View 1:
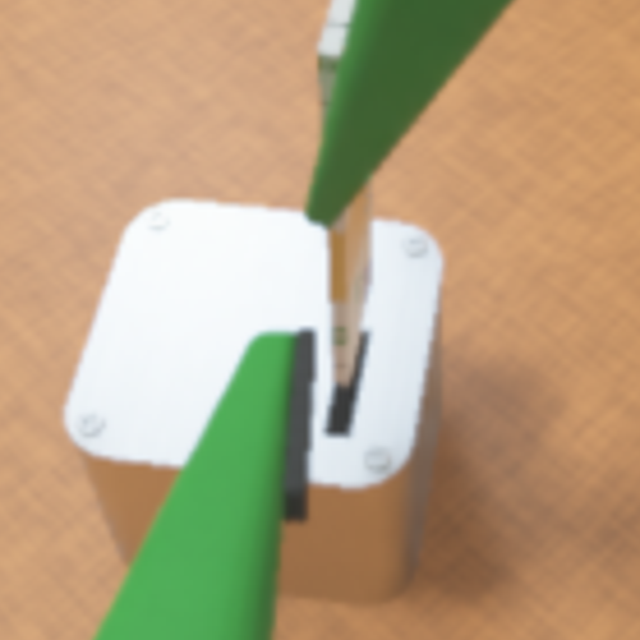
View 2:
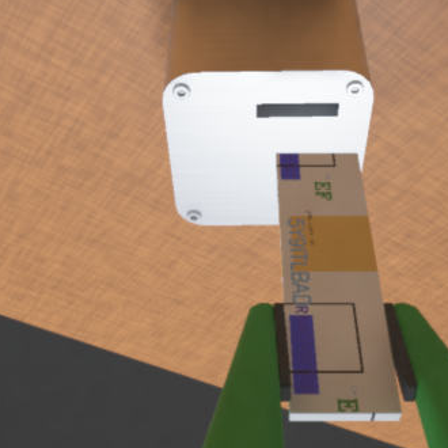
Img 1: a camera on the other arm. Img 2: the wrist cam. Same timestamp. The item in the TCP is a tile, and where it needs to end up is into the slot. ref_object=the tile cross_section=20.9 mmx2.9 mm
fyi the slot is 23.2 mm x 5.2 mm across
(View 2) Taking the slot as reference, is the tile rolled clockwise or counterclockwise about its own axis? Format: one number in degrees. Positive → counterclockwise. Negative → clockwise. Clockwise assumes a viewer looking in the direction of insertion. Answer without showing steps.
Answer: -1

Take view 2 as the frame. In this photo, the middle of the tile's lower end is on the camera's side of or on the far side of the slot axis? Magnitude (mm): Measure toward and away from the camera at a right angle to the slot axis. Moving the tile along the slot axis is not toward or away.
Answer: 2.2 mm to the camera's side

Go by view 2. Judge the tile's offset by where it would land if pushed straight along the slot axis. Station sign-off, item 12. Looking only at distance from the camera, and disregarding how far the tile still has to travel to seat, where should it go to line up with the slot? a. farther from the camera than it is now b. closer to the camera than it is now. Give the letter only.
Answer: a

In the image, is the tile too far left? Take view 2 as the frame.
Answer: No

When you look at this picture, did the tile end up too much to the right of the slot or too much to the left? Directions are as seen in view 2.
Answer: right

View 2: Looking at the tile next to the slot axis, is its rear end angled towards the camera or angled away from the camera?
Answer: Towards

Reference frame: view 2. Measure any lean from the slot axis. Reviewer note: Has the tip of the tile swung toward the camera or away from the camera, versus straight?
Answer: The tip has swung 2° away from the camera.
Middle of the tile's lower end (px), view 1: (352, 330)
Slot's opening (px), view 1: (347, 381)
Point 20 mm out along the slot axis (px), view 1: (340, 315)
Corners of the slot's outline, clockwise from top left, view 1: (344, 326), (372, 329), (350, 438), (321, 435)
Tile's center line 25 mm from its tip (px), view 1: (350, 237)
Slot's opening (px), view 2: (297, 110)
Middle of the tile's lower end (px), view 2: (316, 156)
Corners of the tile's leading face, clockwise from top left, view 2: (275, 152), (357, 152), (356, 160), (275, 160)
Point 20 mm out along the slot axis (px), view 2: (301, 160)
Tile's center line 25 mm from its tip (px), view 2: (324, 227)
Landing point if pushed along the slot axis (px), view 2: (310, 102)
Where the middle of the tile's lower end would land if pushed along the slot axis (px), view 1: (359, 400)

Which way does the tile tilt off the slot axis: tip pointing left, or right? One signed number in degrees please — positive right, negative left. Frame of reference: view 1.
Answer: -2

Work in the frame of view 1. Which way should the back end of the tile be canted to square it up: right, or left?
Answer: It should be canted left.
